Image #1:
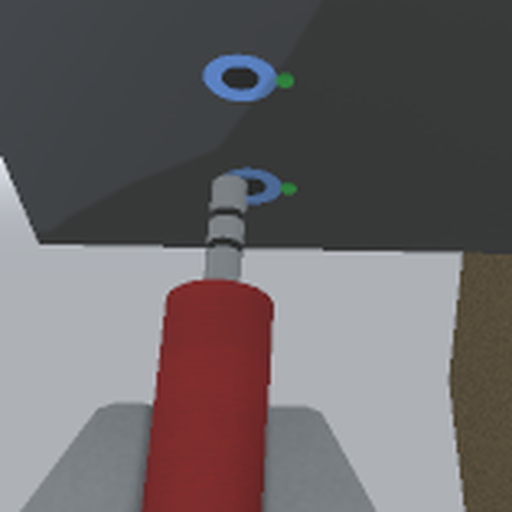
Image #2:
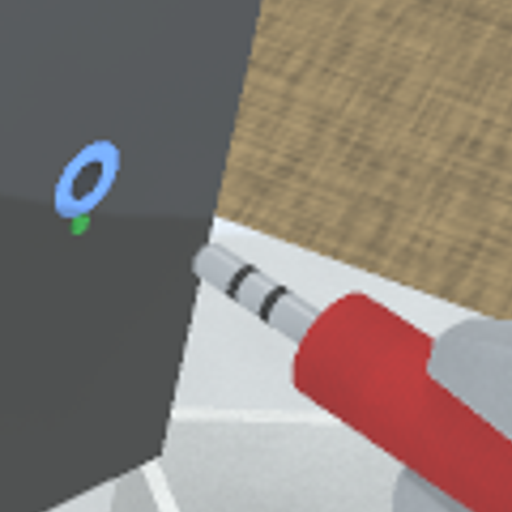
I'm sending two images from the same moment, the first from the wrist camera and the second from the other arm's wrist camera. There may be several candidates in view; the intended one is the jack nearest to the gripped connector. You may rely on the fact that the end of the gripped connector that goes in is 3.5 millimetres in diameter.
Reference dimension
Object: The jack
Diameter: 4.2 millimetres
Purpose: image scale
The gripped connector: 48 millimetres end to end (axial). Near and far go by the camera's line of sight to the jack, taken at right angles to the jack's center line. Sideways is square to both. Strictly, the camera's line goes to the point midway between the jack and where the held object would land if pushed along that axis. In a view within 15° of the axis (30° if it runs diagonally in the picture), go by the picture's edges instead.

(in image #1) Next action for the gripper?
It's lined up and straight, so push it straight in.

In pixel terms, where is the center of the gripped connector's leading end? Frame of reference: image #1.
(230, 180)

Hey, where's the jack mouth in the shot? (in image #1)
(240, 78)

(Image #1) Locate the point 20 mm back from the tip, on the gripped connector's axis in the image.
(215, 363)

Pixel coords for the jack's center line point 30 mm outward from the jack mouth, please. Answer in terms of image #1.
(220, 329)

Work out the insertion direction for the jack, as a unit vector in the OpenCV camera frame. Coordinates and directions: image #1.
[0.02, -0.82, 0.57]

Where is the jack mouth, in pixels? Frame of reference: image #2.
(86, 179)

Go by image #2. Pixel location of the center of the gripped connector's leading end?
(203, 256)

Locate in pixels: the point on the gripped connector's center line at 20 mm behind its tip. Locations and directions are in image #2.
(390, 382)

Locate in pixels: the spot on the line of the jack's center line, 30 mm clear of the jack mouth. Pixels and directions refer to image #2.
(356, 361)

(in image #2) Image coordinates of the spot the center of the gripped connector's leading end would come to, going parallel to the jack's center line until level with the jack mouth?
(87, 178)

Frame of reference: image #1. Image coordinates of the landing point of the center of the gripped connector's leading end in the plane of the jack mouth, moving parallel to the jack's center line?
(238, 77)
